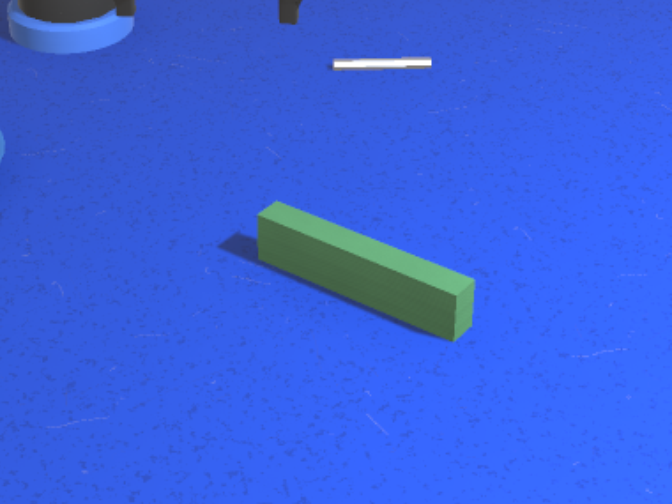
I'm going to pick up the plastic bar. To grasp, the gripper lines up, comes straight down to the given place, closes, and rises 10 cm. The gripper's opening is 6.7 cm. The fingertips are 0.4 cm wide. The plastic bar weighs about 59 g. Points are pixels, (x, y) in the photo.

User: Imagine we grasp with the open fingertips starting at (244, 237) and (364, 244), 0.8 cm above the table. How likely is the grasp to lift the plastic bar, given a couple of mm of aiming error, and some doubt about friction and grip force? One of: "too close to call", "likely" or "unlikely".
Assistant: unlikely
